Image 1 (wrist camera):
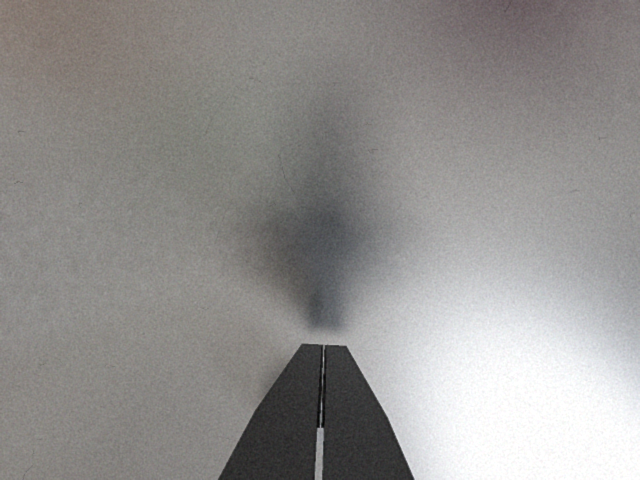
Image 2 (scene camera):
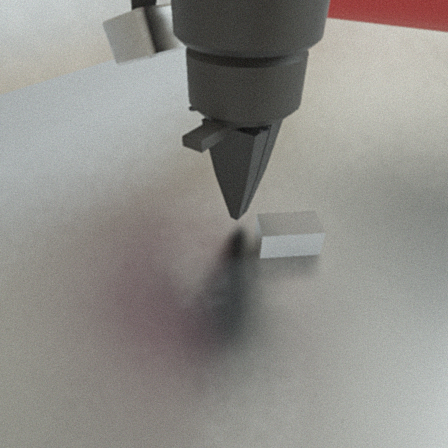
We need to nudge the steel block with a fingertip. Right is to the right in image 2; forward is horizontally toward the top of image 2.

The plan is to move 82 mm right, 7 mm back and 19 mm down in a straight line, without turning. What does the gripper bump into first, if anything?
The steel block
